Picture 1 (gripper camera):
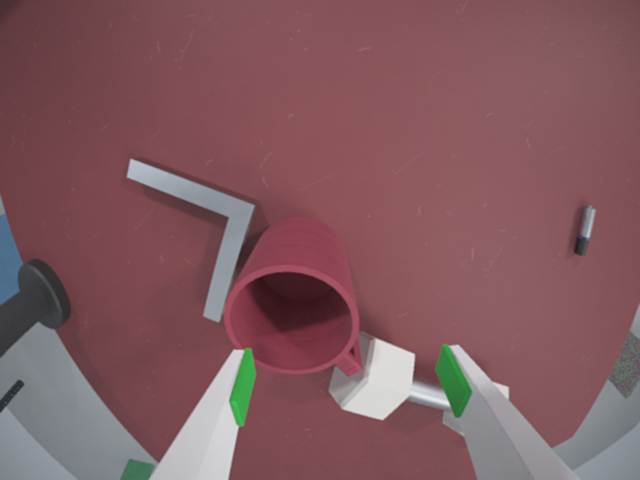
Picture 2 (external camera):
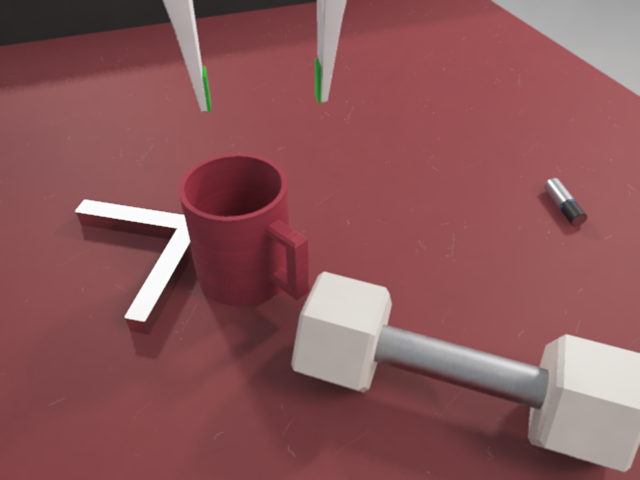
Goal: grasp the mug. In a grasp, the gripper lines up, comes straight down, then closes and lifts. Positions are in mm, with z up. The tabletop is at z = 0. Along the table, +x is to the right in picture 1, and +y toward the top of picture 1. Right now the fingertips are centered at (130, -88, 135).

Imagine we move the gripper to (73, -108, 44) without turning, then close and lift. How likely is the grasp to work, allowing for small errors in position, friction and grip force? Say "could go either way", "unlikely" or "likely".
likely

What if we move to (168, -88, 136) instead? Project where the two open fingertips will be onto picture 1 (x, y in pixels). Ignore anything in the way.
(357, 365) and (517, 347)

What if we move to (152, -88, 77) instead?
(315, 286) and (439, 284)
